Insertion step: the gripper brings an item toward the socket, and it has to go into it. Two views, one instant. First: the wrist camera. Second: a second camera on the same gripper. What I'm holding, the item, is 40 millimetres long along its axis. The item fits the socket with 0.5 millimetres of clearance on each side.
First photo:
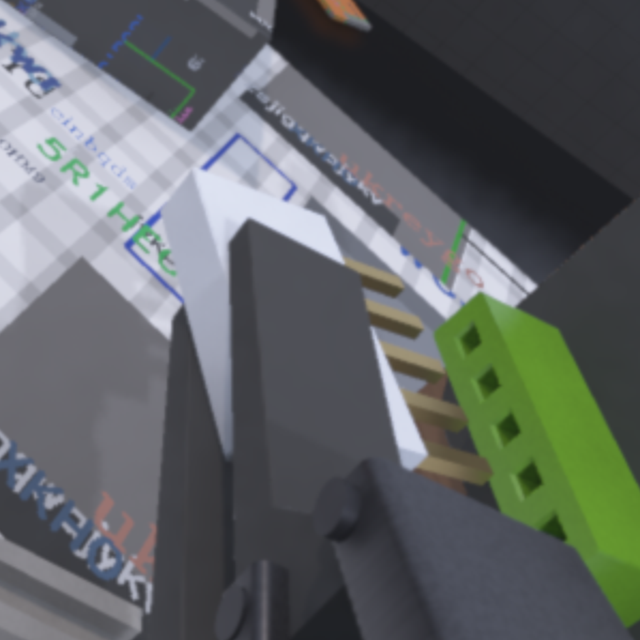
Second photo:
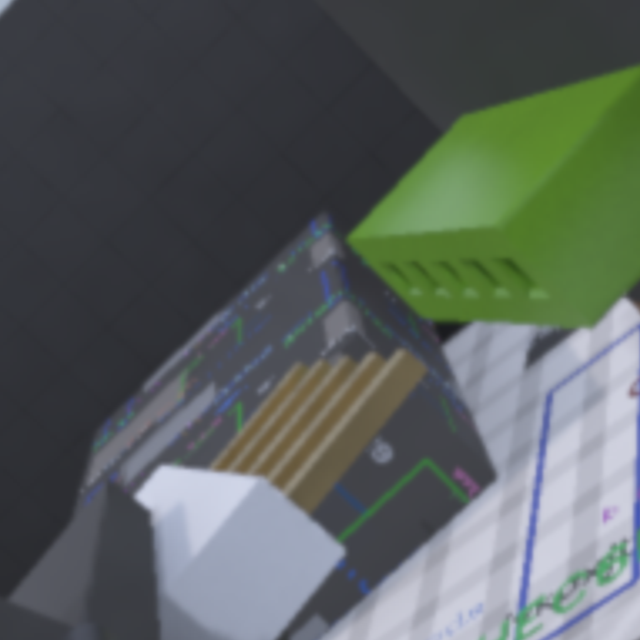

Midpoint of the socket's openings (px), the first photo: [505, 428]
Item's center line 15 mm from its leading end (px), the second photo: [250, 493]
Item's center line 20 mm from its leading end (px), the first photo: [328, 337]
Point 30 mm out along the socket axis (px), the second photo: [220, 529]
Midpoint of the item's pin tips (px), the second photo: [355, 366]
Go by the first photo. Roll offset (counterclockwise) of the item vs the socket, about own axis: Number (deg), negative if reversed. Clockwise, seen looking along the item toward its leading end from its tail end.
2
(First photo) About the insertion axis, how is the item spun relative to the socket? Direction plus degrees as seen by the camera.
CCW 2°
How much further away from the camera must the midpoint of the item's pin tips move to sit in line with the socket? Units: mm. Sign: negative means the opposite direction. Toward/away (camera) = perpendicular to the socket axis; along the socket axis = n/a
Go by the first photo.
-4.5
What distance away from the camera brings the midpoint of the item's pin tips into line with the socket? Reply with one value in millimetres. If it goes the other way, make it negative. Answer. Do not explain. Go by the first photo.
-4.5
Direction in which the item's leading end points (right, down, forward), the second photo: [0.64, -0.76, 0.14]
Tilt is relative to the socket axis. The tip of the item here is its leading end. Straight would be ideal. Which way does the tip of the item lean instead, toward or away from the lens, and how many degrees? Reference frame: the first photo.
Away from the lens, 2°
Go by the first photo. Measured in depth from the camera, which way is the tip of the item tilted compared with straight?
Away from the camera
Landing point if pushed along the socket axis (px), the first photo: [491, 396]
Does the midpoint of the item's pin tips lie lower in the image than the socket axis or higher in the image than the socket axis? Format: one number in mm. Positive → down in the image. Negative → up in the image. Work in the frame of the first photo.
-3.3
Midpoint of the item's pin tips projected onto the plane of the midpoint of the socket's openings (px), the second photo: [435, 279]
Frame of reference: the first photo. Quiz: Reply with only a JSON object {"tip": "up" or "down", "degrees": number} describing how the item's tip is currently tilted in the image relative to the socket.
{"tip": "up", "degrees": 5}
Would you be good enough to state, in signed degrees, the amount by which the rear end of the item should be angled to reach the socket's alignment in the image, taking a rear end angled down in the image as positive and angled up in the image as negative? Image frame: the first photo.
-5°
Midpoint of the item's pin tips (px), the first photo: [437, 372]
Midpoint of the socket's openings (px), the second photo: [454, 278]
